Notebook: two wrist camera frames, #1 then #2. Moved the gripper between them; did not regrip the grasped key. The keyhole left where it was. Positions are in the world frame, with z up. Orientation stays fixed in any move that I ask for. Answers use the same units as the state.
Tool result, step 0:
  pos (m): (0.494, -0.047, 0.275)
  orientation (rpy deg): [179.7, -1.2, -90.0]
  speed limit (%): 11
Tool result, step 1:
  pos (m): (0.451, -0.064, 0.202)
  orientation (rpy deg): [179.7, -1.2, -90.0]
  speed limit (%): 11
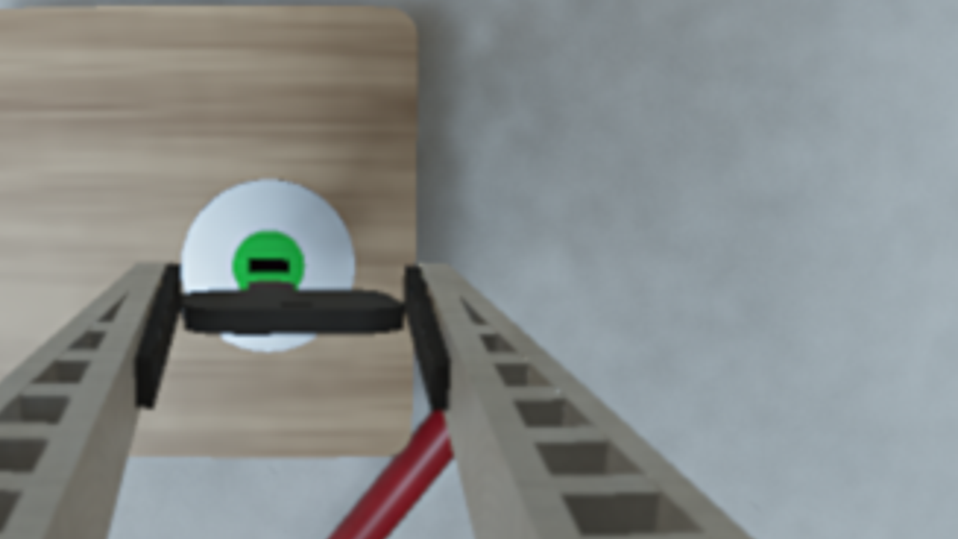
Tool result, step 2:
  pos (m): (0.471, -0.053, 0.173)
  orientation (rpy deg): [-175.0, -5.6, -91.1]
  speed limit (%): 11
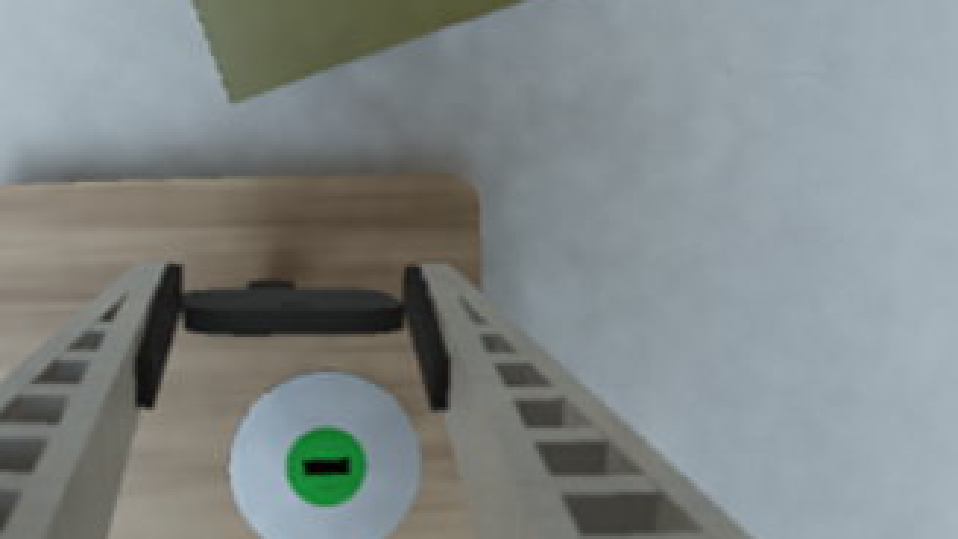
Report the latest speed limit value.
11%
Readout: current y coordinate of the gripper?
-0.053
